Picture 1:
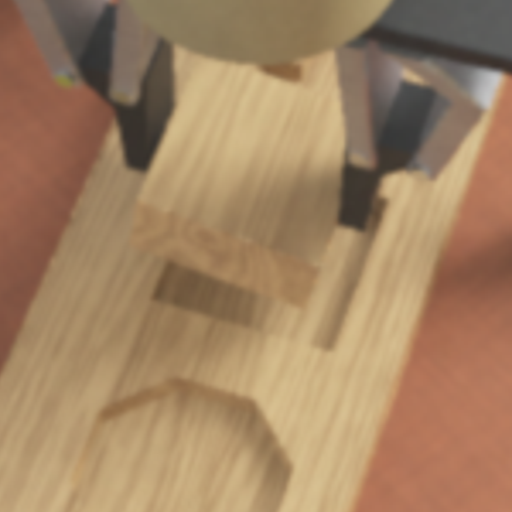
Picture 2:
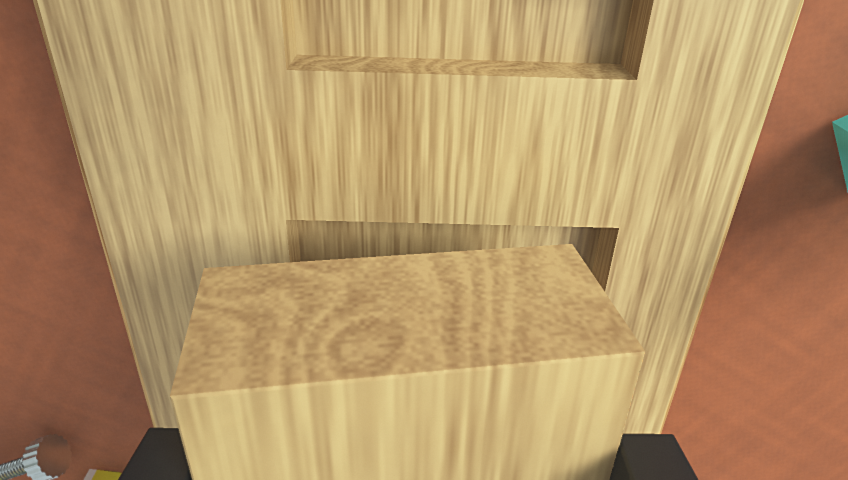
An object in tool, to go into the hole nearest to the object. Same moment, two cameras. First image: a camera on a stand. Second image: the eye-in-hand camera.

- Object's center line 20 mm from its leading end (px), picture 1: (257, 162)
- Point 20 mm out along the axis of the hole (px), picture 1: (272, 206)
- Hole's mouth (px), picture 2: (445, 351)
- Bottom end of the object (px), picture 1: (246, 203)
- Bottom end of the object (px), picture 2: (396, 388)
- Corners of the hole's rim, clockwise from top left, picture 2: (285, 219), (619, 227), (568, 452), (308, 448)

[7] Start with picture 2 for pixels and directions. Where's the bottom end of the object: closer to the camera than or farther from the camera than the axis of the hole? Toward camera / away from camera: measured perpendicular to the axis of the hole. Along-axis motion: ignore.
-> Closer

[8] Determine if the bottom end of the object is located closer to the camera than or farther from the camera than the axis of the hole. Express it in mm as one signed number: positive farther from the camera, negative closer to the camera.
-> -3.6
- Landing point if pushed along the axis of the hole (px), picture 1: (246, 230)

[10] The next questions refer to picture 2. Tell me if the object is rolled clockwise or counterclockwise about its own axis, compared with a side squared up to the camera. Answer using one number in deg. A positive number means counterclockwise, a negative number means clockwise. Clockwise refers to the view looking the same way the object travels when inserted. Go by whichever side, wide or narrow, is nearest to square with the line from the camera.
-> -6

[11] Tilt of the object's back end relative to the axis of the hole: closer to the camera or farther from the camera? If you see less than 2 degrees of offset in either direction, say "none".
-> none
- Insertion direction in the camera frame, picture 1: [0.02, 0.42, 0.91]

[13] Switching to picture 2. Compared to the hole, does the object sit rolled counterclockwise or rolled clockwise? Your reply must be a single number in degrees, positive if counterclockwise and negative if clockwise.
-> 0
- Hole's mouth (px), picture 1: (271, 248)

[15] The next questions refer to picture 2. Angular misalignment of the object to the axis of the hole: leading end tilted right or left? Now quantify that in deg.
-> Left, 9 degrees

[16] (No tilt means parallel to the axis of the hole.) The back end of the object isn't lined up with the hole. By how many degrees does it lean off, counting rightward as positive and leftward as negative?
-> +9°
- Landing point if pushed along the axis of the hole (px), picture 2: (398, 335)

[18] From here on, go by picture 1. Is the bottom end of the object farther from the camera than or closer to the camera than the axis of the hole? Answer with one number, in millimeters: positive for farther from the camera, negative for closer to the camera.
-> +5.8

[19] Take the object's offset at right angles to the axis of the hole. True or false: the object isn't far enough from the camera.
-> False
